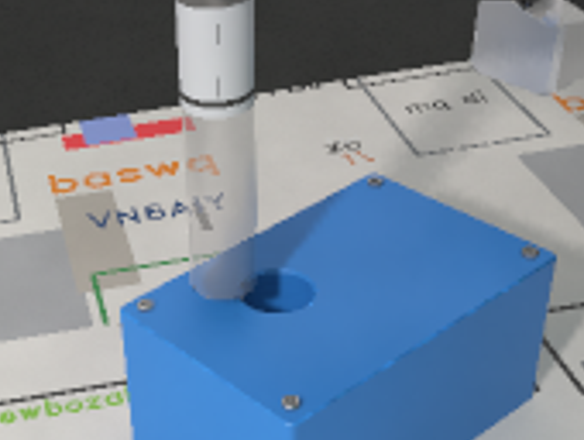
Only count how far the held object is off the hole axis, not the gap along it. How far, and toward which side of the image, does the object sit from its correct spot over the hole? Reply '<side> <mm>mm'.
left 13.7mm
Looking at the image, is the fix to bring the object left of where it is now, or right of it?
The fix is to bring it right.
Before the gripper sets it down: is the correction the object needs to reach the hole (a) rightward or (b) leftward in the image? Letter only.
a
